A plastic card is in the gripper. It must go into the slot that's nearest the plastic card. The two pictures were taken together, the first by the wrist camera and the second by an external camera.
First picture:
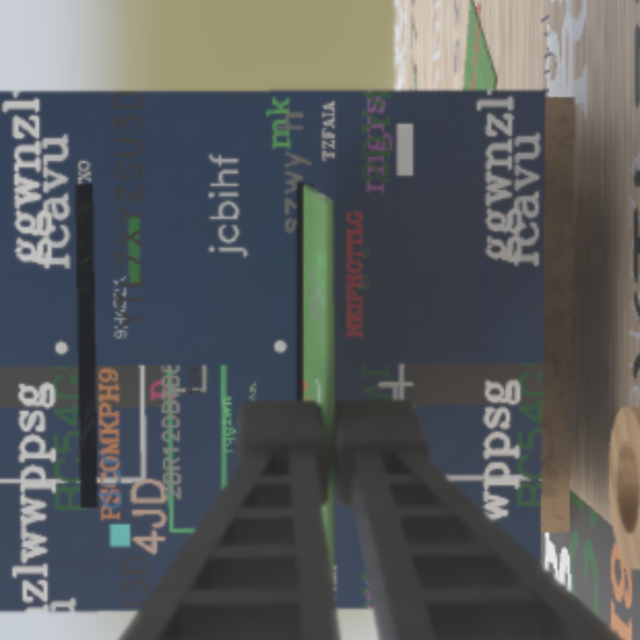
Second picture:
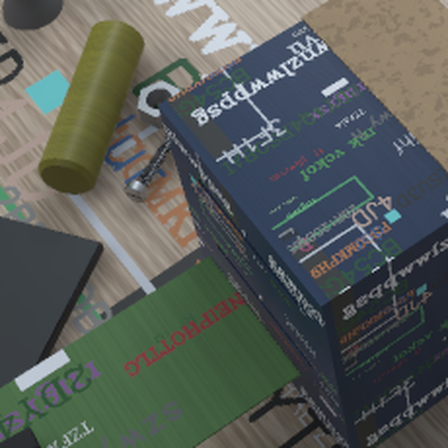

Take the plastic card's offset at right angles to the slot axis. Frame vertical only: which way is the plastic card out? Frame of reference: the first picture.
Toward the top

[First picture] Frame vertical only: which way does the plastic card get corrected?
Toward the bottom

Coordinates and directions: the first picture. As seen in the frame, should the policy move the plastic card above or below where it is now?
Below
